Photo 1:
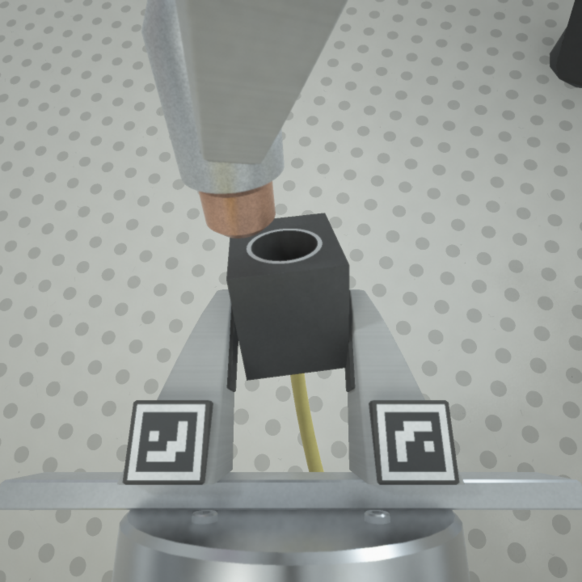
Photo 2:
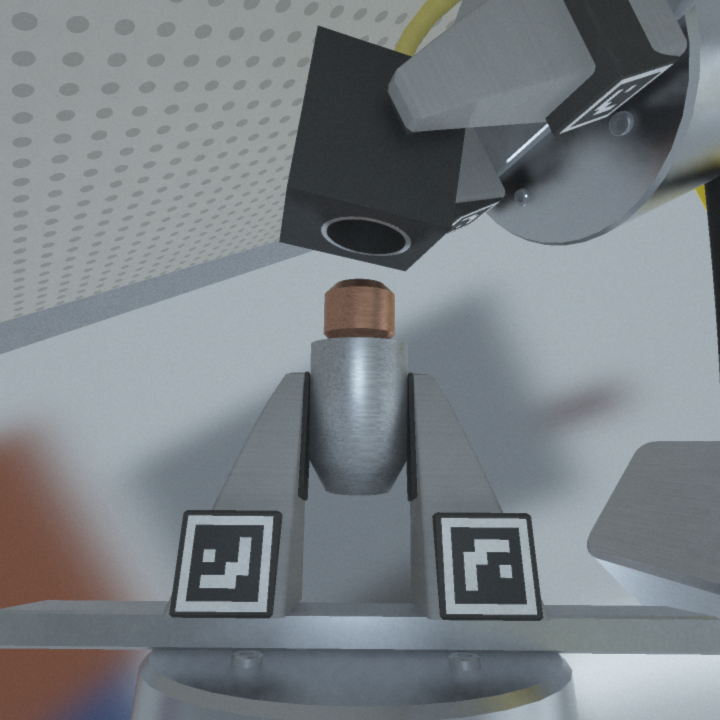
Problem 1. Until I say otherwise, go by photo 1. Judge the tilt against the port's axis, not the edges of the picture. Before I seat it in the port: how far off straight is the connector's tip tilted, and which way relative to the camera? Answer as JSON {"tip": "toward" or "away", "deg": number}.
{"tip": "away", "deg": 8}

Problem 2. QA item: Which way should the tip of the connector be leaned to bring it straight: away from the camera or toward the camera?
The tip should be leaned 8° toward the camera.

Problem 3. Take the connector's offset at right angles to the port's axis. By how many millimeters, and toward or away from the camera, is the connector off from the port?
1.9 mm toward the camera.

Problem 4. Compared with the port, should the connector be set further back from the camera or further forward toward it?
Further back

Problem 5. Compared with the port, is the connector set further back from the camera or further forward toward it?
Further forward

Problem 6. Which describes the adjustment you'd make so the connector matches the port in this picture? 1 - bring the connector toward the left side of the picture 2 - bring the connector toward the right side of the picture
2

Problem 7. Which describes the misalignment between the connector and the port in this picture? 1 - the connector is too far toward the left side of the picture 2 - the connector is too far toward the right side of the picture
1
